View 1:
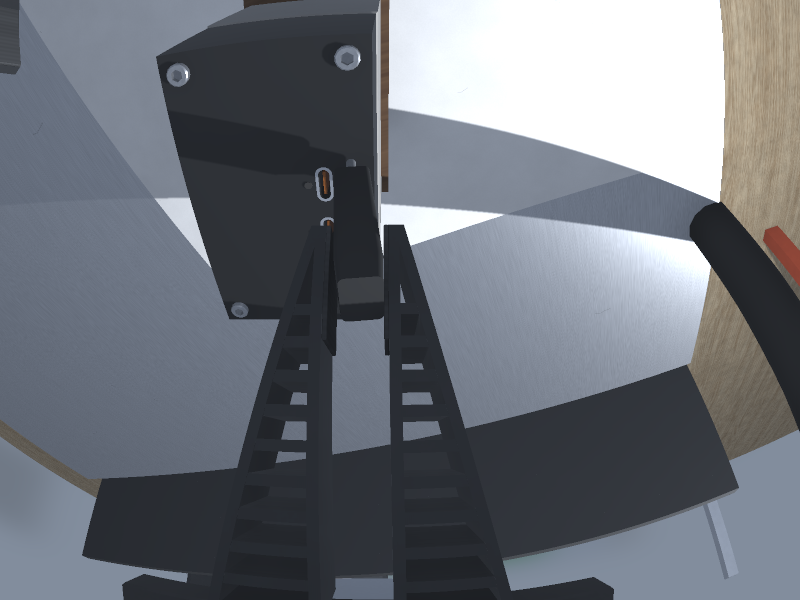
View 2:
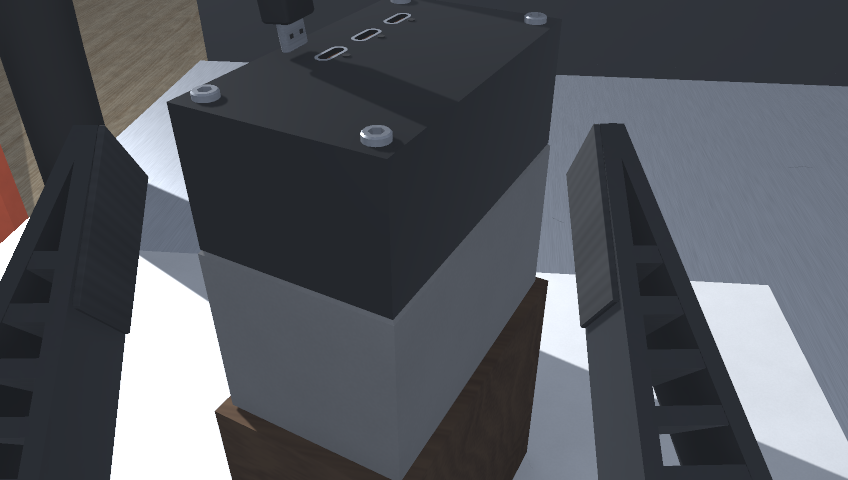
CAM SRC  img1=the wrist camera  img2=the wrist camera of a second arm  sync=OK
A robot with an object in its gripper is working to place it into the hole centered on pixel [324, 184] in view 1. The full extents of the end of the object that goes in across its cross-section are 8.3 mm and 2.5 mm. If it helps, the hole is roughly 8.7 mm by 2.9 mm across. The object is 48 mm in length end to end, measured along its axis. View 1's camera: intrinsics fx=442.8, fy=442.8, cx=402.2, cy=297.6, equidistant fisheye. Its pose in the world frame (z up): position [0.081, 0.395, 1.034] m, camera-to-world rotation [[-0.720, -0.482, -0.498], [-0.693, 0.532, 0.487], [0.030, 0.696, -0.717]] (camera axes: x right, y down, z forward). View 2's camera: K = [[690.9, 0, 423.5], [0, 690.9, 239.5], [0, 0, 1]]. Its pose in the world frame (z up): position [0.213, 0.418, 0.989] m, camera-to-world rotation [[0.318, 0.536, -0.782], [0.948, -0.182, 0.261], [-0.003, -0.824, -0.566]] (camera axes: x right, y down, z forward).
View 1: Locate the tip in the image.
(351, 173)

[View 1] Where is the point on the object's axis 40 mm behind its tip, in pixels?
(359, 269)

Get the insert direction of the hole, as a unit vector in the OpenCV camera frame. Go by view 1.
[-0.03, -0.70, 0.72]

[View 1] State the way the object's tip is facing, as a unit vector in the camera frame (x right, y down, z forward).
[-0.13, -0.66, 0.74]

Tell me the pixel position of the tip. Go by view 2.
(295, 47)

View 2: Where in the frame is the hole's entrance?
(331, 53)

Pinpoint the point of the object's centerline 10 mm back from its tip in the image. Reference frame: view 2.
(285, 4)

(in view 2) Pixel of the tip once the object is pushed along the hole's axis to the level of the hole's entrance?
(295, 53)

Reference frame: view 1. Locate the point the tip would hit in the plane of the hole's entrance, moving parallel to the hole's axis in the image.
(351, 170)

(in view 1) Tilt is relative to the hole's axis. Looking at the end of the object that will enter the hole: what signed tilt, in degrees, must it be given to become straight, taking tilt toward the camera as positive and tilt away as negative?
4°

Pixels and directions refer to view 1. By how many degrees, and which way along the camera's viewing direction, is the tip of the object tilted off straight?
4° away from the camera

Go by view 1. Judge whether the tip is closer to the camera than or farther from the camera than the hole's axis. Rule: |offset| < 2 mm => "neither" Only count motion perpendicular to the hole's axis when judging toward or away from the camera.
Closer

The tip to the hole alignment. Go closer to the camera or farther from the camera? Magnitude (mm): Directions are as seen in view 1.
Farther, 5.5 mm

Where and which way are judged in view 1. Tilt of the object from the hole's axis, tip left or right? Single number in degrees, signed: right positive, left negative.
-5
